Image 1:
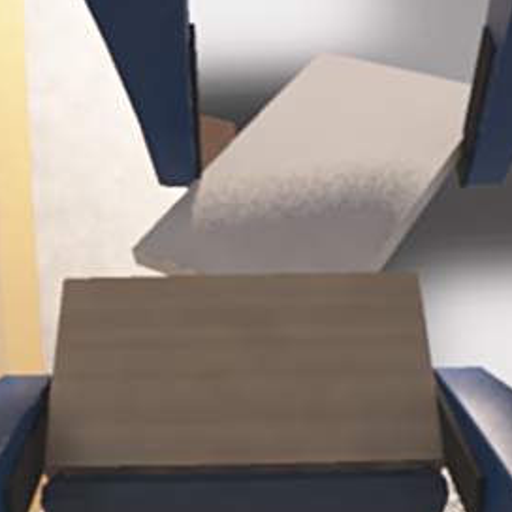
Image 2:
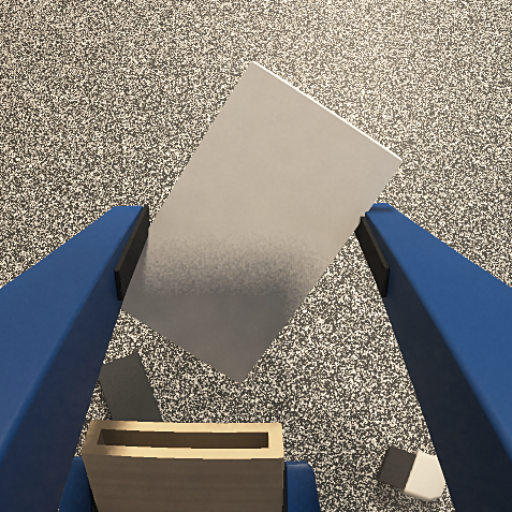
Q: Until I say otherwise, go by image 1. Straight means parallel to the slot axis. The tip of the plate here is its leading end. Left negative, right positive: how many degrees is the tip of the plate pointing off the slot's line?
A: -33°

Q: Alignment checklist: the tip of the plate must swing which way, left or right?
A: right

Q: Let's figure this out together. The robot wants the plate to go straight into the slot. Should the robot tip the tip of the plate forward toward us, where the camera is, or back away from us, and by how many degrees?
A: Back away from us, 2 degrees.

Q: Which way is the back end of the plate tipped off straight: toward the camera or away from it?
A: The back end is tipped away from the camera.

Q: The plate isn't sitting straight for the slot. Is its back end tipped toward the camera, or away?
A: Away

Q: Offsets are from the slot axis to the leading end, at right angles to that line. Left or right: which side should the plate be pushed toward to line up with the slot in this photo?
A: right

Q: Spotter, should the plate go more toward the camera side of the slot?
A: Yes

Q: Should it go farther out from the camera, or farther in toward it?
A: Farther in toward the camera, 14.6 mm.

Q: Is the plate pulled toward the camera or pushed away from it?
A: pushed
